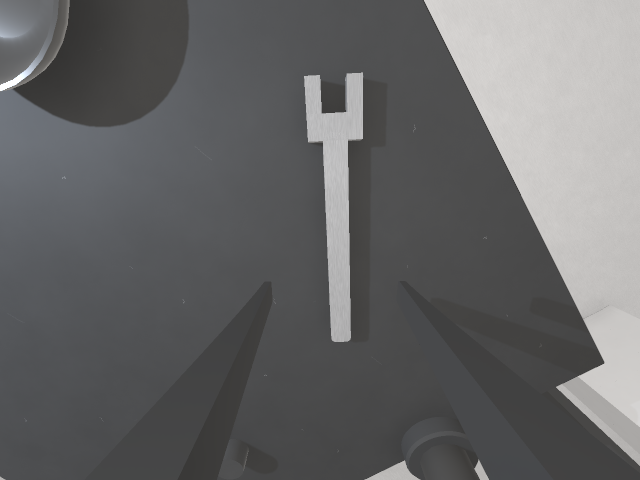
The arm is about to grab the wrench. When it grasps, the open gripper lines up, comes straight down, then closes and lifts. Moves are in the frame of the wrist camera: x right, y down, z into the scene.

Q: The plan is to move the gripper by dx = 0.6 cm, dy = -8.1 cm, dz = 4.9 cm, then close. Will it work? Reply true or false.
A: true

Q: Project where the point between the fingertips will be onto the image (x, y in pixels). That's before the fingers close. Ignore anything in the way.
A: (338, 186)

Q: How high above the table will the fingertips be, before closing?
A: 0.6 cm

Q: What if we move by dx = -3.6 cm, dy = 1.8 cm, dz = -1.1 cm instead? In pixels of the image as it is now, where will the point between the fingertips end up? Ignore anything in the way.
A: (279, 323)

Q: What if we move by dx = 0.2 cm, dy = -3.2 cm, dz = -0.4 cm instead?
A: (338, 243)

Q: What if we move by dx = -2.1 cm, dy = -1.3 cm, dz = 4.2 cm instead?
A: (307, 264)
